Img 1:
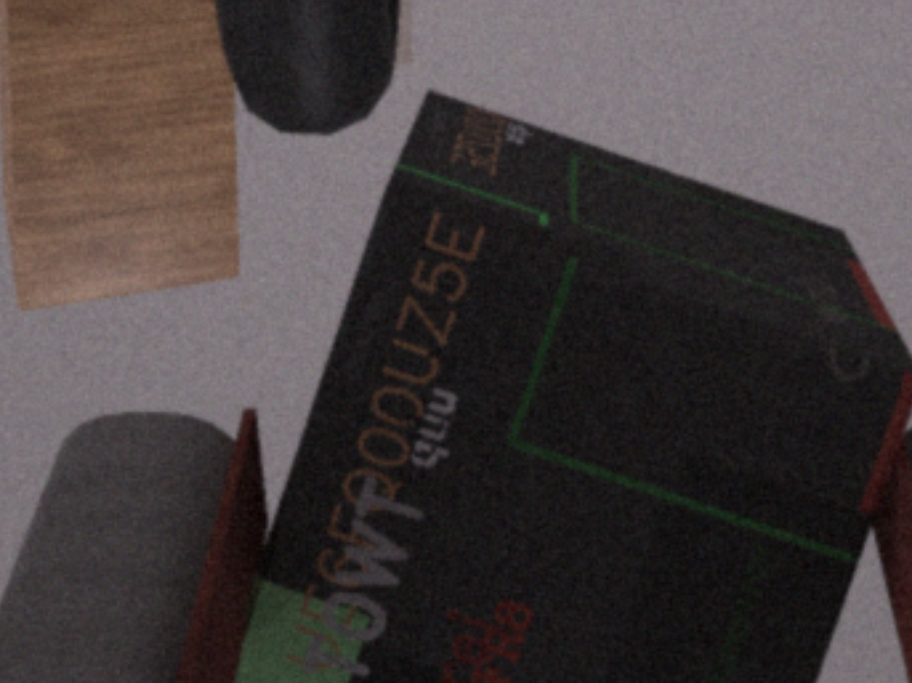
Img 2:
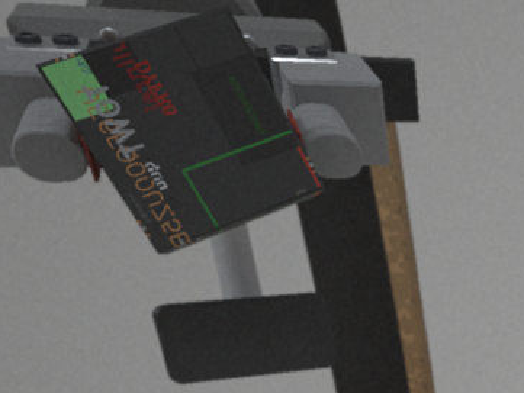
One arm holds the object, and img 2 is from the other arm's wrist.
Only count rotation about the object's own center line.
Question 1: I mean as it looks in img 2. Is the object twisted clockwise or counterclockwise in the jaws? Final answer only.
Counterclockwise
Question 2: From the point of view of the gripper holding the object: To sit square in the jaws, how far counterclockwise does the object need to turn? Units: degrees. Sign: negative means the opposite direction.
19
